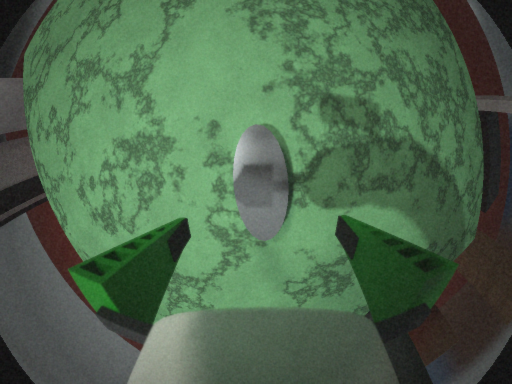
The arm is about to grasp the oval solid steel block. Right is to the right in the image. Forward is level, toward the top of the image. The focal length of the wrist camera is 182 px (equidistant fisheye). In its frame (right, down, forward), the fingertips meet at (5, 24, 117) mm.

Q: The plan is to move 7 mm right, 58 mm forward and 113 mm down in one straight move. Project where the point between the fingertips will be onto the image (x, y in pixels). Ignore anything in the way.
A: (268, 135)

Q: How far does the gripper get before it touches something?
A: About 106 mm
